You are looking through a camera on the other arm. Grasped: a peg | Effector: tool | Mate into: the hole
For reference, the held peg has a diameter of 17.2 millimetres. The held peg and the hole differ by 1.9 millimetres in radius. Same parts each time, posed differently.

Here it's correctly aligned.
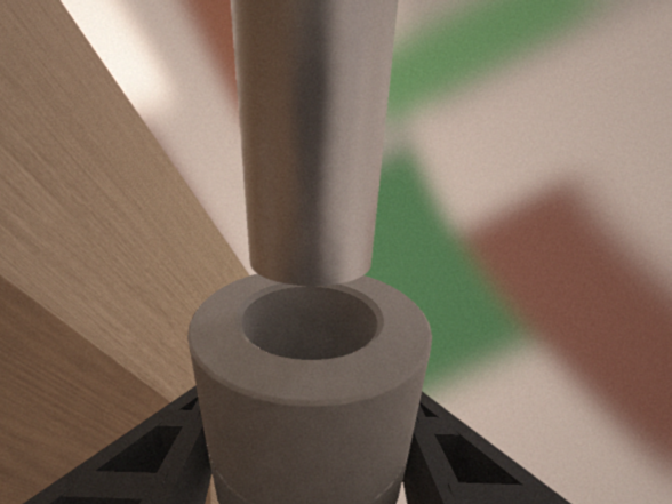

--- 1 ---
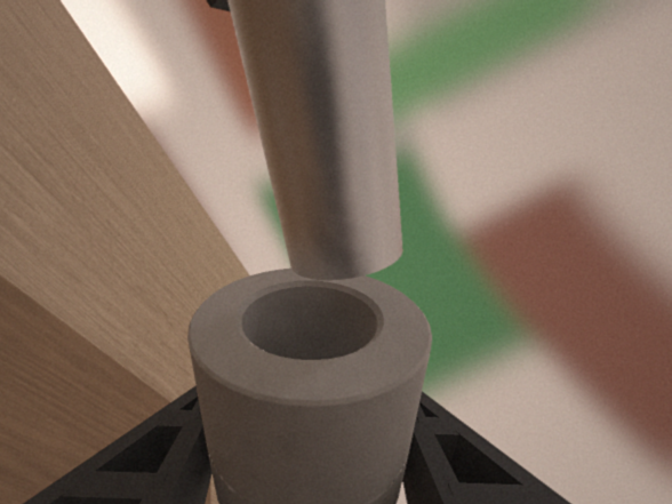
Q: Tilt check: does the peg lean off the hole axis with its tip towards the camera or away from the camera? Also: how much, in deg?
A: 1.2 degrees away
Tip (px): [344, 254]

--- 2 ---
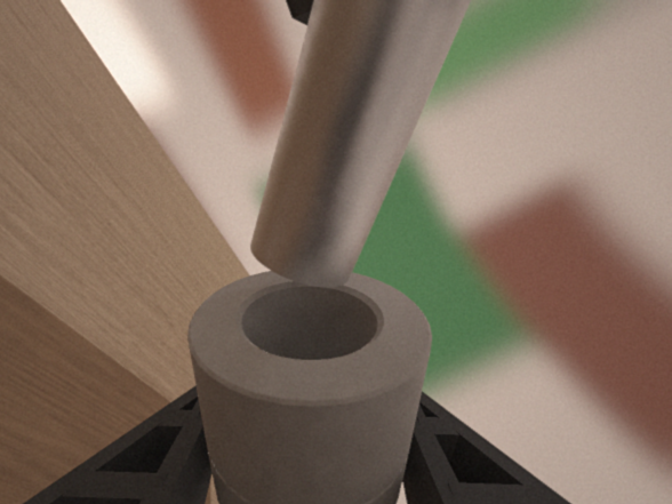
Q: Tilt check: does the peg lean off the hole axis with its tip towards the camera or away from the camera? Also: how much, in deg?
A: 2.2 degrees away
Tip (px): [301, 258]

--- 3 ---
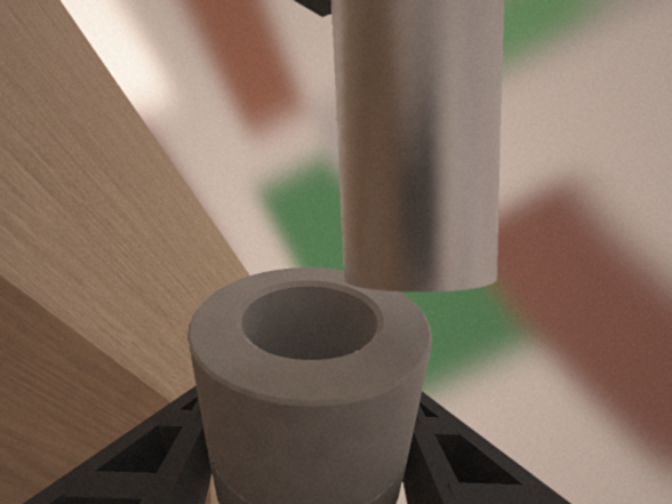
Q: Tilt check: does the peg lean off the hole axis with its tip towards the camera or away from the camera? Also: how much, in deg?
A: 14.9 degrees towards
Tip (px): [414, 277]
